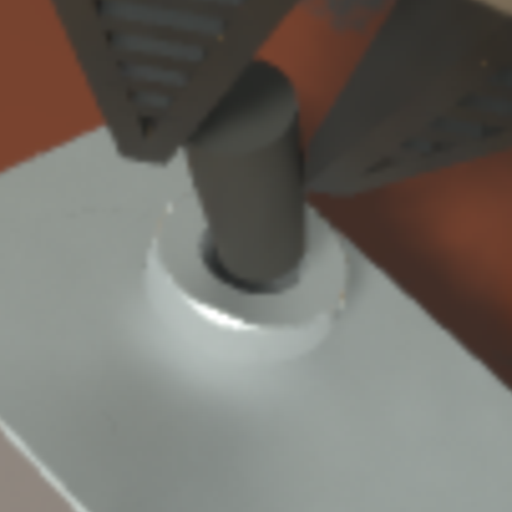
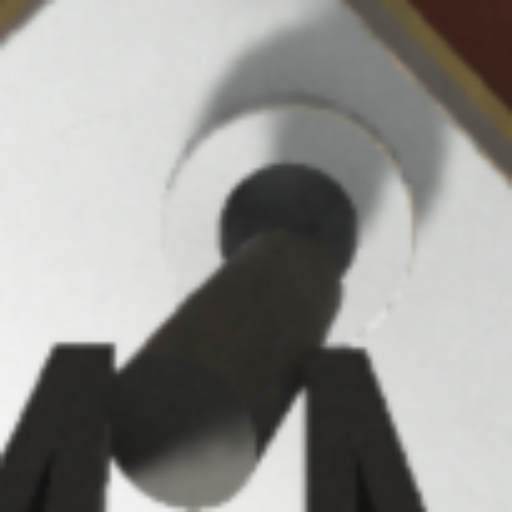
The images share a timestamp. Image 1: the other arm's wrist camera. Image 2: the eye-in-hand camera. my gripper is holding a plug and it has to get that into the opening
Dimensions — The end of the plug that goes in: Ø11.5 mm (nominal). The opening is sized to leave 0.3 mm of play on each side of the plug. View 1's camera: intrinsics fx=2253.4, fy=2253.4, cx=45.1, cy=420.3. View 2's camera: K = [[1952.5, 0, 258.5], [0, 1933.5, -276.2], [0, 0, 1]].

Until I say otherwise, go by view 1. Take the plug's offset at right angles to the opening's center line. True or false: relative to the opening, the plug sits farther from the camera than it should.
False
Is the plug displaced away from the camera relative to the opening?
No
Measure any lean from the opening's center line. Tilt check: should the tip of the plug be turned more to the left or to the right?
left
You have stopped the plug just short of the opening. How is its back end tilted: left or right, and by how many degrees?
Left, 17°
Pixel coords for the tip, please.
(262, 244)
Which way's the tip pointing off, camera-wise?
Away from the camera.
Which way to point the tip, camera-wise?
Toward the camera.
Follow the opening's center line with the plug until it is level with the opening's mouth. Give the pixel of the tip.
(252, 273)
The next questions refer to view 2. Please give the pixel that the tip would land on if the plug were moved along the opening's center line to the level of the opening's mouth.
(287, 267)
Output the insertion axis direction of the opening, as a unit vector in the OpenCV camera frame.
[0.01, 0.00, 1.00]
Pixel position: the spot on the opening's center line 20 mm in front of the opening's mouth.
(290, 303)
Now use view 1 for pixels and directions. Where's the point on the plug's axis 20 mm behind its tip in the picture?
(240, 131)
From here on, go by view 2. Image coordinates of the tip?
(288, 283)
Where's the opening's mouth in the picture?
(288, 233)
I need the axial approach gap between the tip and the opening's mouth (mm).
4.6 mm
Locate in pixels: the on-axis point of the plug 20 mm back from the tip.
(198, 403)
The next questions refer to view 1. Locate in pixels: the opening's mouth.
(252, 254)
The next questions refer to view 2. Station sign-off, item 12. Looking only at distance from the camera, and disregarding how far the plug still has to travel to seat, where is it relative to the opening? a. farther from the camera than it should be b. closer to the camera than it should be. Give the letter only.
a
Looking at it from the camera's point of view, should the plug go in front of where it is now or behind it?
front
